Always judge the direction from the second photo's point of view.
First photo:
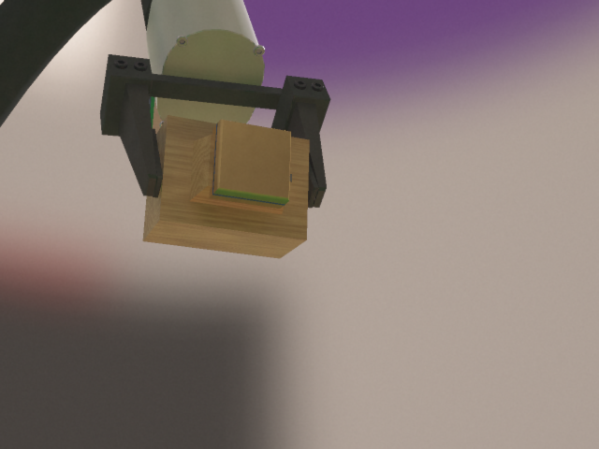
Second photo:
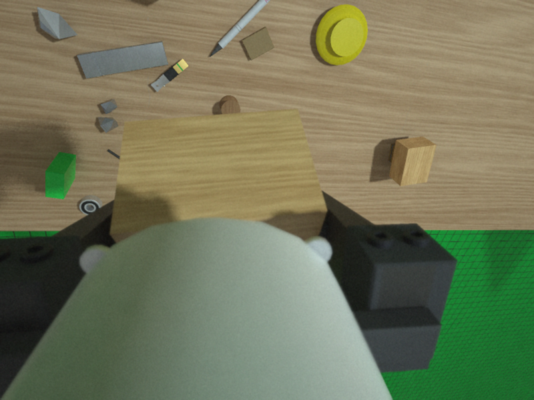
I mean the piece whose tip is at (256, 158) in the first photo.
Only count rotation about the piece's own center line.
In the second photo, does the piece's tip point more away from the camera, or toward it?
away
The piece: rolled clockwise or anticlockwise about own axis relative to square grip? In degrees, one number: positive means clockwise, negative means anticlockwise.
-4
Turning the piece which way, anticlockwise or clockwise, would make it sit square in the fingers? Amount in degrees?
4° clockwise
